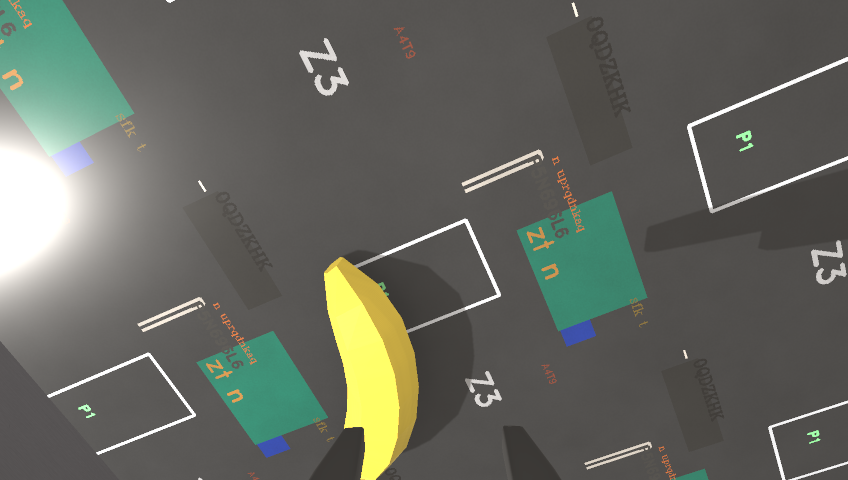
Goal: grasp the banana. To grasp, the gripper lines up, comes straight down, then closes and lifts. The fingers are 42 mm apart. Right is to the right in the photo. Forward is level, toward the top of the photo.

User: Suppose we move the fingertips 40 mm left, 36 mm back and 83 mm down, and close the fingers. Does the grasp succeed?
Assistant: No.

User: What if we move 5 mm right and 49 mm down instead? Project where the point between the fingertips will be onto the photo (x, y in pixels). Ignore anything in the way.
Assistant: (444, 349)

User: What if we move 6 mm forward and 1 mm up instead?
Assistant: (433, 425)
